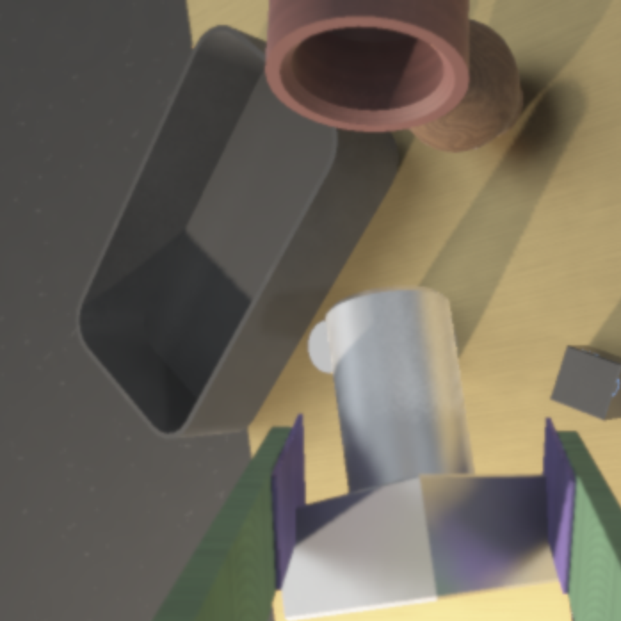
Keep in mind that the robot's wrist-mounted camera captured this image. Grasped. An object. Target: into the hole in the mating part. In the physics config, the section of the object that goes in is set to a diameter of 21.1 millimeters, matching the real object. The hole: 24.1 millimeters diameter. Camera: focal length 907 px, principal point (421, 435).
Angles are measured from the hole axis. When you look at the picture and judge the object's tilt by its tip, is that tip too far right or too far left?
The tip is too far left.
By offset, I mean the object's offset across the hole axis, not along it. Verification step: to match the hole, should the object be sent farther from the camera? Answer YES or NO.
NO
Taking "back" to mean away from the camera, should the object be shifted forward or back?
forward
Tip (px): (386, 305)
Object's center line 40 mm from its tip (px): (419, 538)
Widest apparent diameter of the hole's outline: 153 px
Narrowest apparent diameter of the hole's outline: 86 px
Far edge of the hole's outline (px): (367, 119)
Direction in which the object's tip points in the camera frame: [-0.14, -0.98, 0.17]
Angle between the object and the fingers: 61.5°
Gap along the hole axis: 31.1 mm
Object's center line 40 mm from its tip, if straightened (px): (381, 541)
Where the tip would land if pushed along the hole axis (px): (390, 136)
